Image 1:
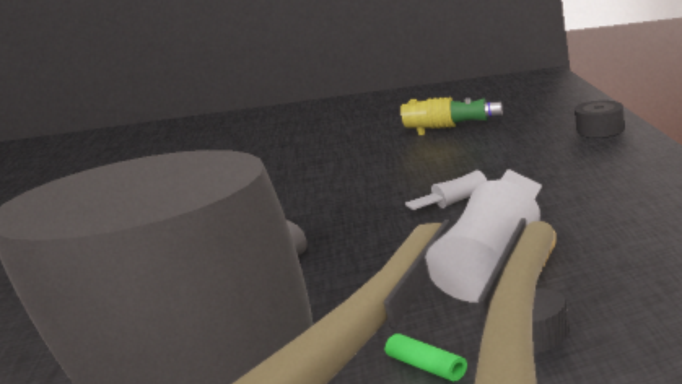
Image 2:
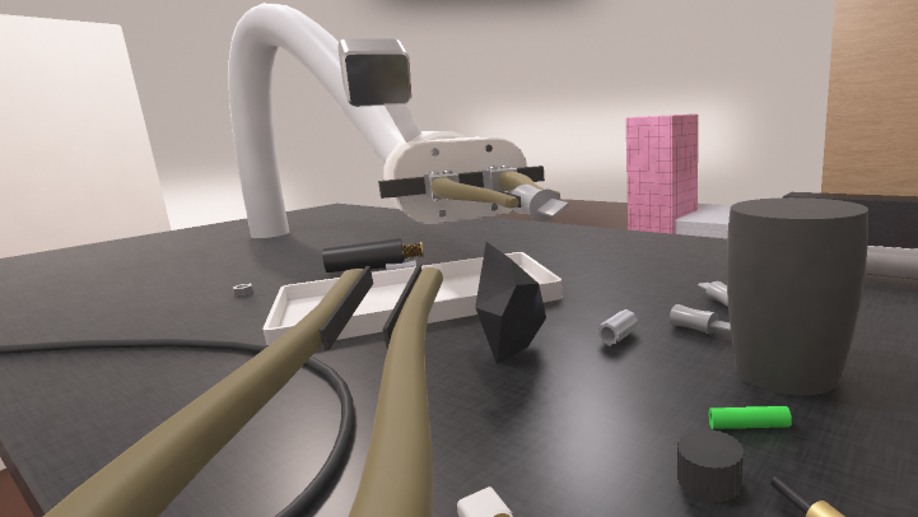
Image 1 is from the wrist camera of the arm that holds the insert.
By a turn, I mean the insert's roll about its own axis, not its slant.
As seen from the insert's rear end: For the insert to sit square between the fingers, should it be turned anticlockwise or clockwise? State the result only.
anticlockwise

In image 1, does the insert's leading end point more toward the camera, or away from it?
away

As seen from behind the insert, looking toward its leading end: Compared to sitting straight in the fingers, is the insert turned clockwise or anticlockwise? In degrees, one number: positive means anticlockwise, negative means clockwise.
-30
